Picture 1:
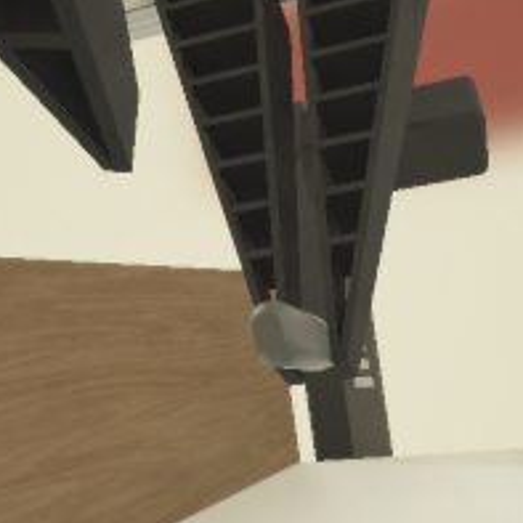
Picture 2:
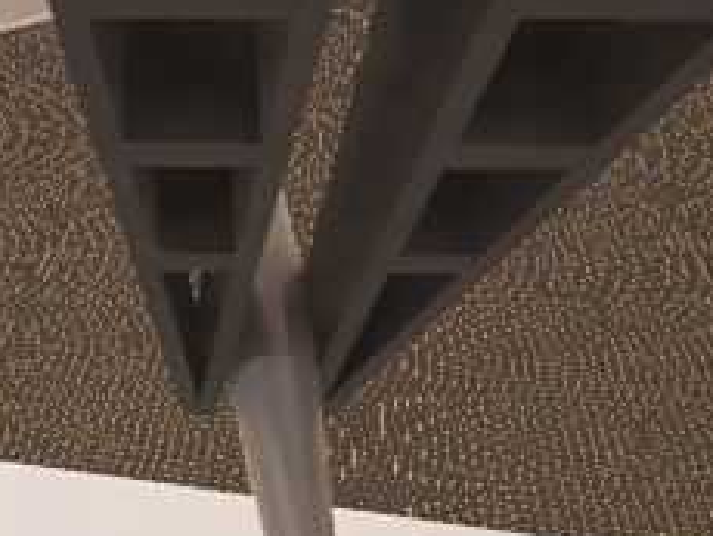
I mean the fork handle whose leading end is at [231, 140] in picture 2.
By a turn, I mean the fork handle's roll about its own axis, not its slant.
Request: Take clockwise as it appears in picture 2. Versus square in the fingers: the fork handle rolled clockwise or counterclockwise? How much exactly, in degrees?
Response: 6° clockwise
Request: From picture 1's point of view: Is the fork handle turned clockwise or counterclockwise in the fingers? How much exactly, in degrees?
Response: 6° counterclockwise
